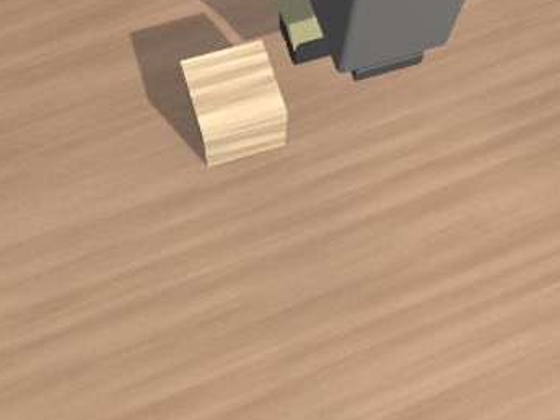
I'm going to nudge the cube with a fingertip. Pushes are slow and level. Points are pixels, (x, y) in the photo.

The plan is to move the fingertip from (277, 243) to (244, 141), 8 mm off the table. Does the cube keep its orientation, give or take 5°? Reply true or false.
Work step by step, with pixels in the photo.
In the photo, it goes mostly up.
The center of mass is at (234, 104). Projected to the push's height, it's at (234, 112).
The push's line passes through the center of mass.
Pushing up, through the center of mass, slides it with almost no turn.
Answer: true
